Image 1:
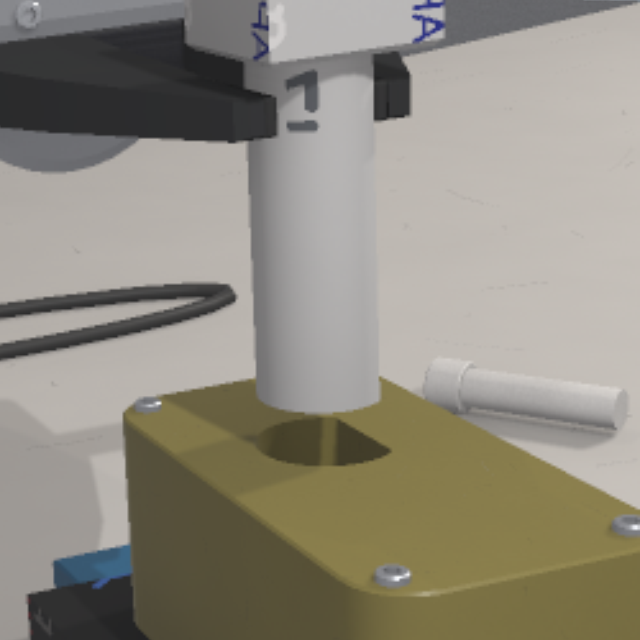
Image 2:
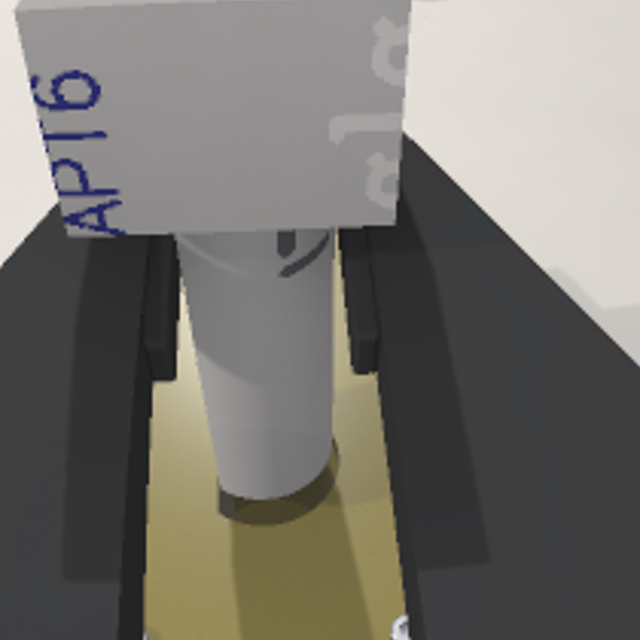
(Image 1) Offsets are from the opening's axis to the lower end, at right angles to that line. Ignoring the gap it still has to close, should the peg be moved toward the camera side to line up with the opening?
Yes

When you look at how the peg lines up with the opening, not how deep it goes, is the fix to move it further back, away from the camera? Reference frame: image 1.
No

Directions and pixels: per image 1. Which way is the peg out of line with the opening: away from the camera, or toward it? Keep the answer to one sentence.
It is out of line away from the camera.
